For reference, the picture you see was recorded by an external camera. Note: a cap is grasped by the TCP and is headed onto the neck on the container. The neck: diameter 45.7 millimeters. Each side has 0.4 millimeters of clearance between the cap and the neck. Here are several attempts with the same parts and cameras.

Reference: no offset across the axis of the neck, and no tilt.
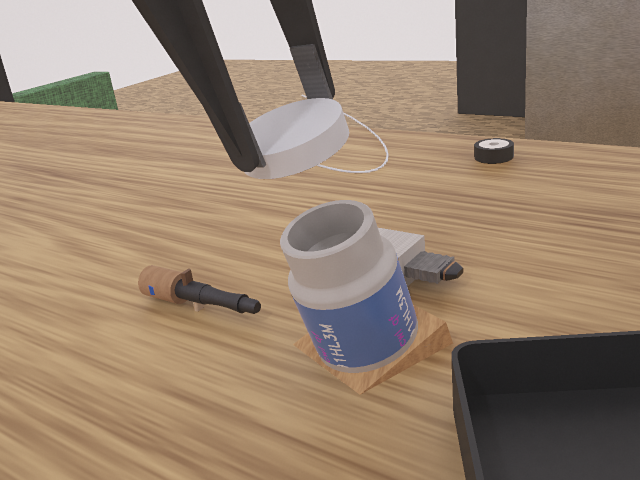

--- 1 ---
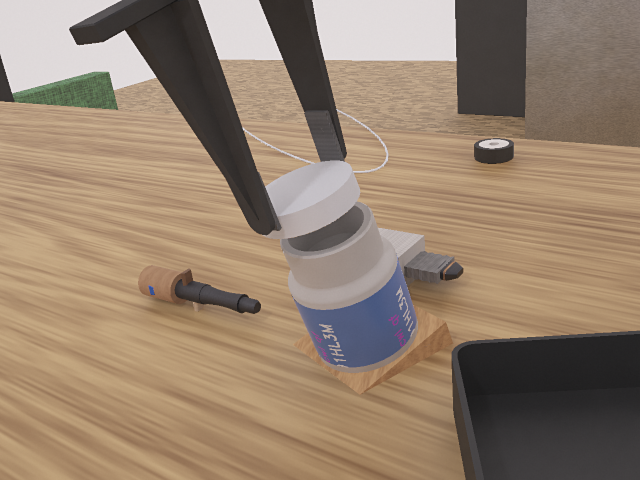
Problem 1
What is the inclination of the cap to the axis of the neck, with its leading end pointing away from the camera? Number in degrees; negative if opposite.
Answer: -6
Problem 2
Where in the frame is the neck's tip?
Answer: [325, 226]
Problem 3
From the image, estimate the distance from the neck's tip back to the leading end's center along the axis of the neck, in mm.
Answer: 13.6 mm

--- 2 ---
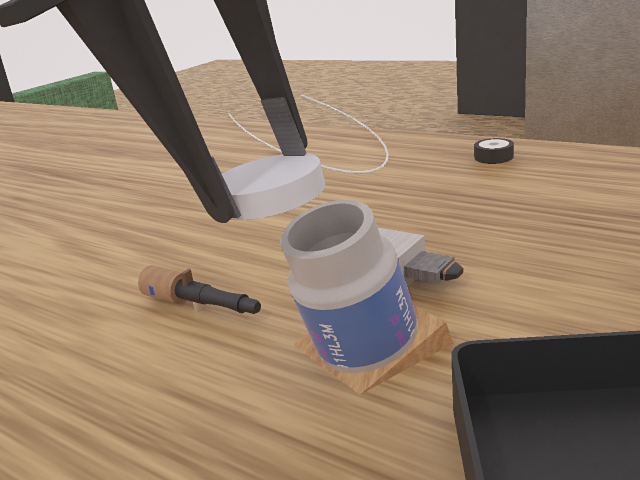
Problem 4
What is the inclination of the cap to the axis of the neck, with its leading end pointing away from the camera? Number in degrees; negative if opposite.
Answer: -8
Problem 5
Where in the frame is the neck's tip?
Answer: [325, 226]
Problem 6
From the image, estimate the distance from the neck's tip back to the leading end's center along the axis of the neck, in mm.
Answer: 27.8 mm

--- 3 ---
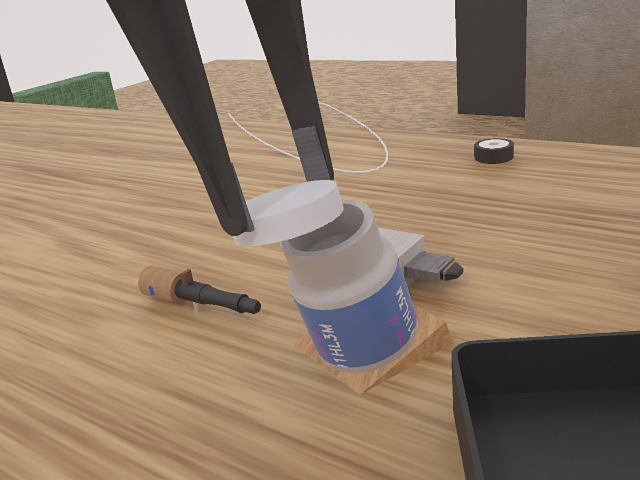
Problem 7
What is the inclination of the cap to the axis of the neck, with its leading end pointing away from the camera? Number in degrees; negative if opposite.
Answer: -15
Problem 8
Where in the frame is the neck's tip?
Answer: [325, 226]
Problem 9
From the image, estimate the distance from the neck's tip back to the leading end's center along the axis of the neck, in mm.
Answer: 17.7 mm
